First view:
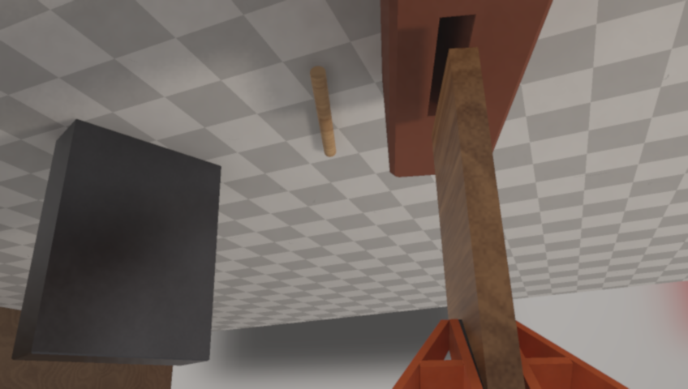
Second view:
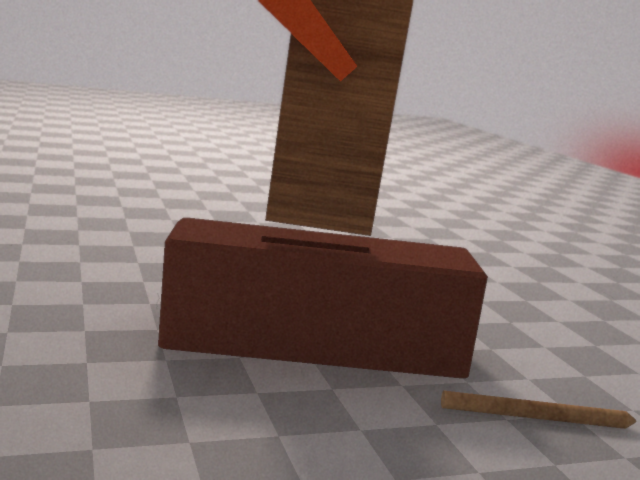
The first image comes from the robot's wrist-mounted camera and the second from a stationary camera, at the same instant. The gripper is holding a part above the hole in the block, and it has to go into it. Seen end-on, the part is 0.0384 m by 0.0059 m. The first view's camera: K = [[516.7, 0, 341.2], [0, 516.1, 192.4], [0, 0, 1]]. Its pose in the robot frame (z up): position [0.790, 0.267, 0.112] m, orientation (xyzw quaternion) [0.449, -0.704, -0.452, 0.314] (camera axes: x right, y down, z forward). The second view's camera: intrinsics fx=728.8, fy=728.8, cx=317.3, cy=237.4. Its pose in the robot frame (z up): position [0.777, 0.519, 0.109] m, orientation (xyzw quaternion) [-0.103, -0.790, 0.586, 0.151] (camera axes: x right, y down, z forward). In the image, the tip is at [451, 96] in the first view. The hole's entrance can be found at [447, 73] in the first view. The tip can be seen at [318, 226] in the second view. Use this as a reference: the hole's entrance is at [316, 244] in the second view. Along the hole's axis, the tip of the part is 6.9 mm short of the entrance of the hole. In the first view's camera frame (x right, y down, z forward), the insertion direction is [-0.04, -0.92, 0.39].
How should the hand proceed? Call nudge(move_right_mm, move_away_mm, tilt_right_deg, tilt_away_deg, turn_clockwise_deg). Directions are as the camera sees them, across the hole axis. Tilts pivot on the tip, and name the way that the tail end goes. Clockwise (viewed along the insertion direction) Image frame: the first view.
nudge(-0.1, 0.0, 1, -2, -1)
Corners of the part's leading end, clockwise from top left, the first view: [449, 48], [477, 46], [453, 133], [431, 134]
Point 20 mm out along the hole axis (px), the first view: [457, 144]
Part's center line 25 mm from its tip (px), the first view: [462, 193]
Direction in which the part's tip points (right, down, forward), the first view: [-0.02, -0.93, 0.36]
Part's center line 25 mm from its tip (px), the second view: [328, 158]
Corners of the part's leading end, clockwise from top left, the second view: [266, 216], [369, 231], [371, 236], [264, 220]
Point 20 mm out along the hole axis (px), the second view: [322, 191]
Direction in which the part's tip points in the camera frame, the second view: [-0.15, 0.95, 0.29]
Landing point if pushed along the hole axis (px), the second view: [315, 244]
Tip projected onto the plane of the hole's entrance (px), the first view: [447, 73]
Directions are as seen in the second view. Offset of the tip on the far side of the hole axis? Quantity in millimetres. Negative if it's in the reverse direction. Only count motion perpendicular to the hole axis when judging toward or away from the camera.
0
